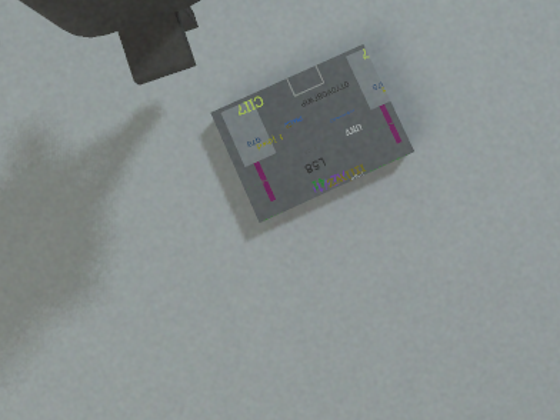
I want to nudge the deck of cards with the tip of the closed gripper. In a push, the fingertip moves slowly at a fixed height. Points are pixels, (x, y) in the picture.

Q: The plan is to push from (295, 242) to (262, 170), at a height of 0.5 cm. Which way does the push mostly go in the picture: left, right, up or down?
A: up

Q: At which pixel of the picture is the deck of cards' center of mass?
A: (311, 133)

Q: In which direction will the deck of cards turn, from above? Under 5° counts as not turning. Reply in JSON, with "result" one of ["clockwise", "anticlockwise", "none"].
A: {"result": "clockwise"}
